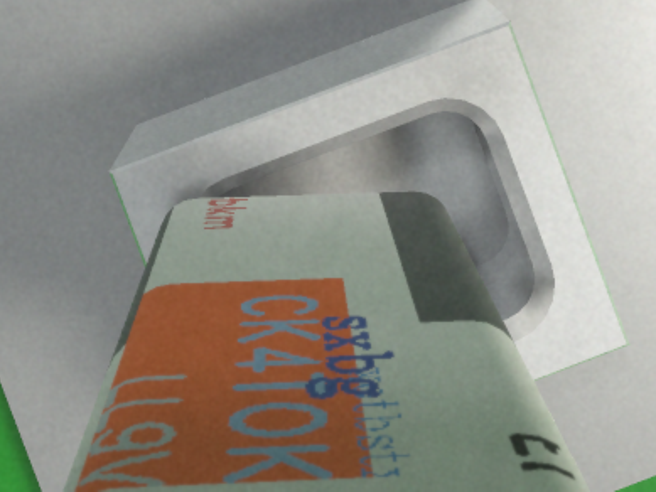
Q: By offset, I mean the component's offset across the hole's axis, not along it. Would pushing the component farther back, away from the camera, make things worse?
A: Yes
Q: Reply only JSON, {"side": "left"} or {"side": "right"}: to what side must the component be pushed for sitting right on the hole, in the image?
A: {"side": "right"}
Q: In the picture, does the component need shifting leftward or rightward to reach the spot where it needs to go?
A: It needs shifting rightward.
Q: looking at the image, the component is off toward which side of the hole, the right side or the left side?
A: the left side
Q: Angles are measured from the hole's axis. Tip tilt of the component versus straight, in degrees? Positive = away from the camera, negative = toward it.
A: +2.5°
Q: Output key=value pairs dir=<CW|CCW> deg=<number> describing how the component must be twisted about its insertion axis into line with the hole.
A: dir=CCW deg=19.3
